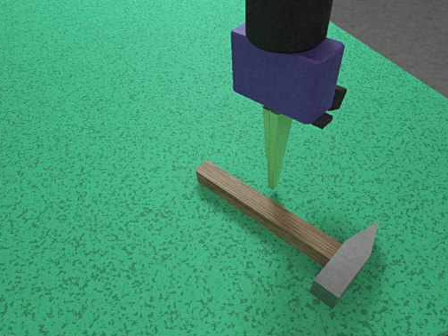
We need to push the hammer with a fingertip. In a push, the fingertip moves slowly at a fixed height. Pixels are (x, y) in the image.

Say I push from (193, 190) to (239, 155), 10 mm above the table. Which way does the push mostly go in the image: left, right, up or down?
right

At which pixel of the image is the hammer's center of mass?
(334, 258)

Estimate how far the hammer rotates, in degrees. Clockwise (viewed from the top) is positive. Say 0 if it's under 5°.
21
